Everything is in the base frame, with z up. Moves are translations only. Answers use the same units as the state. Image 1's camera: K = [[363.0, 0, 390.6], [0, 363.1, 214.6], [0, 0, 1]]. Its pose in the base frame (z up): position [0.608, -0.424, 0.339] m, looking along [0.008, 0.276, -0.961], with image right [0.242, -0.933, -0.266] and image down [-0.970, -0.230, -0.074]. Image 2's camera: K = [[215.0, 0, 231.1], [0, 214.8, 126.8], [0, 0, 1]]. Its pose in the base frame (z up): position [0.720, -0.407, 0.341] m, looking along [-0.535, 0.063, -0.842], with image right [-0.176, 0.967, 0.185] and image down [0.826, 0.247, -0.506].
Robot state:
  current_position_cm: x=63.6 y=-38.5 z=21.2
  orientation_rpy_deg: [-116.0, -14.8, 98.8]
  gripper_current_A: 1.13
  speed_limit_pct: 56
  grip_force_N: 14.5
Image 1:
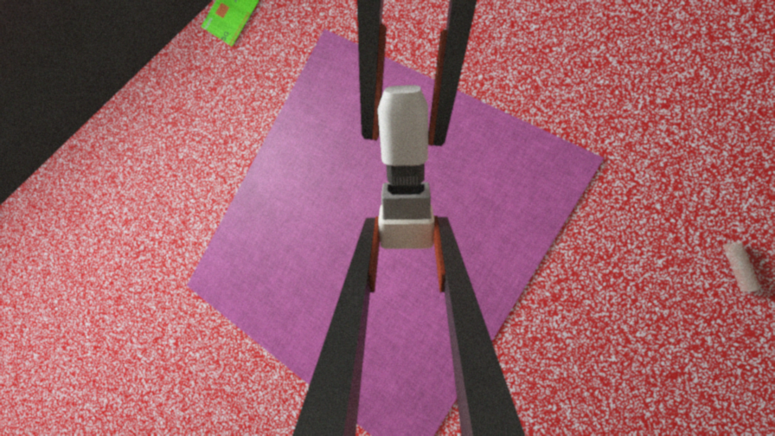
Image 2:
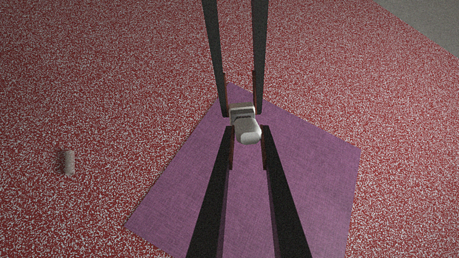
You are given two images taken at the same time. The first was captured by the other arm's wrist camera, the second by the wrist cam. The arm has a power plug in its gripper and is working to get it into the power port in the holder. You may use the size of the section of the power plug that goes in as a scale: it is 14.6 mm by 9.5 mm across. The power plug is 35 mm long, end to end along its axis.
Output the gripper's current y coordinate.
-38.5
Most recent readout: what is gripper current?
1.13 A
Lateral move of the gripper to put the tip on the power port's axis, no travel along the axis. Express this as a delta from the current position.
x=0.1 y=0.1 z=-0.2
